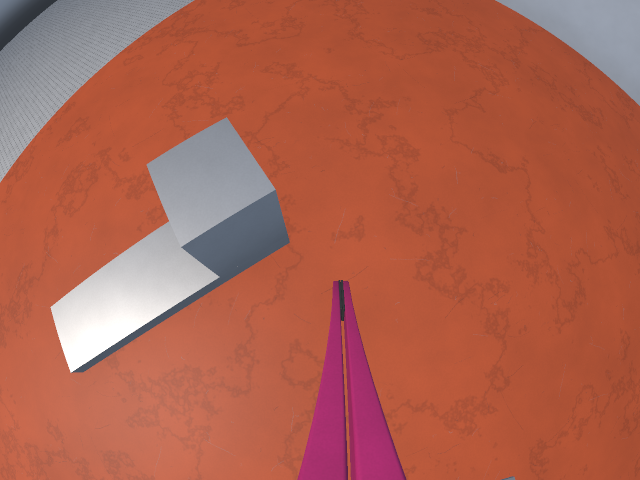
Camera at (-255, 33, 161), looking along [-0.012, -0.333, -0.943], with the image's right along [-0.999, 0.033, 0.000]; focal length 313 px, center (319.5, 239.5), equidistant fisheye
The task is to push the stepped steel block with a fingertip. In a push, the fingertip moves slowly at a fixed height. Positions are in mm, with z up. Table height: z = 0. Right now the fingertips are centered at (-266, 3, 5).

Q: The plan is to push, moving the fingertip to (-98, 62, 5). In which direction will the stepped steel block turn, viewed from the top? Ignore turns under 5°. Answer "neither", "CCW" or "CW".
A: neither
